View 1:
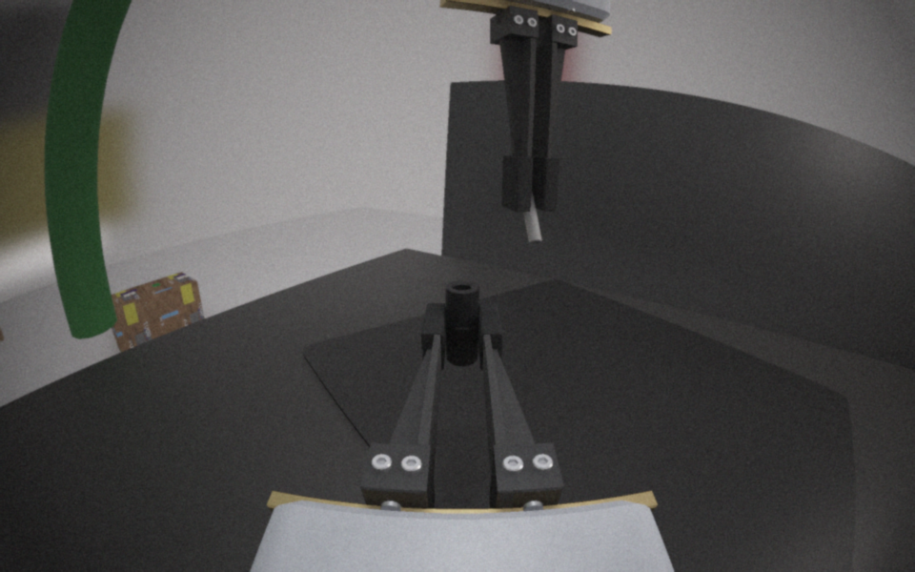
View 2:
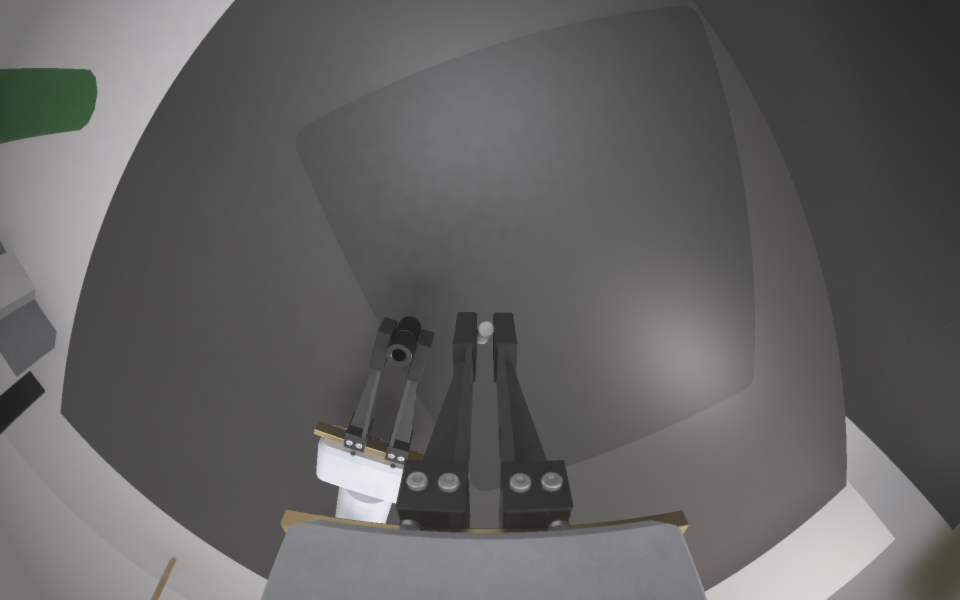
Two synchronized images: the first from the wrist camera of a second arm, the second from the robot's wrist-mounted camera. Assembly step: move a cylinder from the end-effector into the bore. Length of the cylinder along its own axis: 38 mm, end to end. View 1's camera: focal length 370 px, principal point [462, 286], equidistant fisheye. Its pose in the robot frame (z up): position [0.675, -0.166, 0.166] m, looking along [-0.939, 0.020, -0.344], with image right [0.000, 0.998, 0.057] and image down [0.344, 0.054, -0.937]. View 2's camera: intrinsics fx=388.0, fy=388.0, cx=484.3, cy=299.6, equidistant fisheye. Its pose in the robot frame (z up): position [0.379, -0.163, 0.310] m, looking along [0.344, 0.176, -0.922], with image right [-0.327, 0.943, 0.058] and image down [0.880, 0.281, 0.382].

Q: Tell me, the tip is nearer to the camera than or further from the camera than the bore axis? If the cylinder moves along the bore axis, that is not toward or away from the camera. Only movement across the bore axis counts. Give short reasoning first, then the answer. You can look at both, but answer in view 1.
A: View 1: tip at [535, 242], bore at [462, 286]
View 2: tip at [481, 337], bore at [398, 356]
Let g be the gap along the axis, d the offset away from view 1's camera, and s the offset to the right in view 1
s ≈ 37.6 mm
In view 1 it looks 25.0 mm out along the axis: 0.93 g + 0.36 d - 0.04 s = 25.0
In view 2 it looks -25.9 mm out along the axis: 0.55 g - 0.84 d + 0.02 s = -25.9
Solving: g = 12.9 mm, d = 40.2 mm
Answer: Further
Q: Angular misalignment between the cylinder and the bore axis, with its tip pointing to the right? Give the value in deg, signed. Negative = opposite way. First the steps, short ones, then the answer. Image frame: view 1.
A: Tip at [535, 242]
10 mm back along its center line: [532, 226]
If it were straight, that would be at [536, 225]
The difference has a component of 3.1 px to the left
At about 1.73 px/mm, that's 3.1 / 1.73 = 1.8 mm
Its back end leans asin(1.8 / 10) = 10° that way, so its tip points to the right
Answer: 10
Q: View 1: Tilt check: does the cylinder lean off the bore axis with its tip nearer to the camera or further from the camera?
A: Nearer
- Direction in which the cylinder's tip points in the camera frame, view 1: [0.12, 0.97, -0.22]
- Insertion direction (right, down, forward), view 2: [0.00, -0.38, 0.92]
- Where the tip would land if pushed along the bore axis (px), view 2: [481, 327]
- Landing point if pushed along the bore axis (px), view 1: [534, 263]
